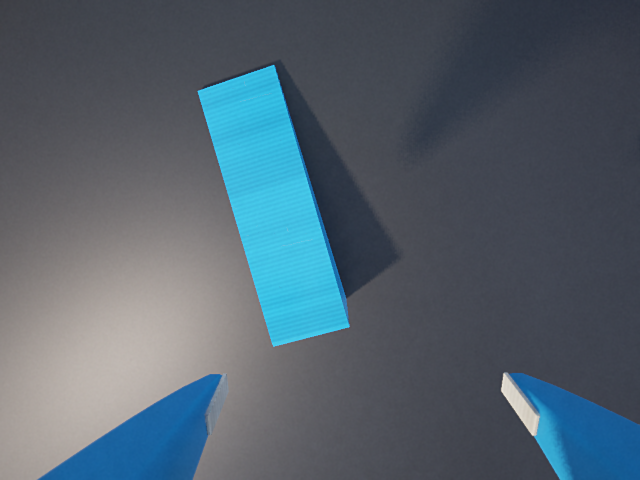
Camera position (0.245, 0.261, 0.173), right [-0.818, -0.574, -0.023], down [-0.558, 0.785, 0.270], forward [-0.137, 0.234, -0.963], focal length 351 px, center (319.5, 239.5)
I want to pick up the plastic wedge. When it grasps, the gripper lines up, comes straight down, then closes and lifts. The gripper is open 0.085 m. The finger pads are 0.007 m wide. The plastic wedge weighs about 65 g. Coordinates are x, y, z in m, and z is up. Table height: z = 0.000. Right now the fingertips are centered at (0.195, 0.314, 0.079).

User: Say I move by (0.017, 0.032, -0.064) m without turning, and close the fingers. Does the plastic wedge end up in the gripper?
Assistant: No

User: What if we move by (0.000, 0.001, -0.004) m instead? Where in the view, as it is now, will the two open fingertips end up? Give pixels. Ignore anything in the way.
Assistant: (229, 376) and (493, 375)

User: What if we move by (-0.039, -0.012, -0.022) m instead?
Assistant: (347, 372) and (574, 371)

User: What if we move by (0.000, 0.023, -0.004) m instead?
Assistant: (196, 421) and (449, 421)

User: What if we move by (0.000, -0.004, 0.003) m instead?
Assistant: (232, 379) and (517, 379)
